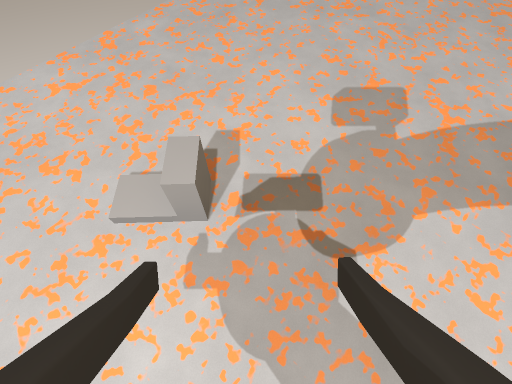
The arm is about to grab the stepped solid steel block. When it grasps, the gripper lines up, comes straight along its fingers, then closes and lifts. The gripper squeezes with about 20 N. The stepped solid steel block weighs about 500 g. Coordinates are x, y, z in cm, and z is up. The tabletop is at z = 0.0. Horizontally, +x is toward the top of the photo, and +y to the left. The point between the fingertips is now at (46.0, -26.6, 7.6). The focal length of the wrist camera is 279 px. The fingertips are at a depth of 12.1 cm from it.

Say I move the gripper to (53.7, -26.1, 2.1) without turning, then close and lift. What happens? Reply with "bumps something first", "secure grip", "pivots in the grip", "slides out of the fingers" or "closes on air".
bumps something first

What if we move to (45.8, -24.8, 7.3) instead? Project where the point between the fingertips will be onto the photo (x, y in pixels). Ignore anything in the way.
(206, 281)

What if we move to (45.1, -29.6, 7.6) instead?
(319, 296)
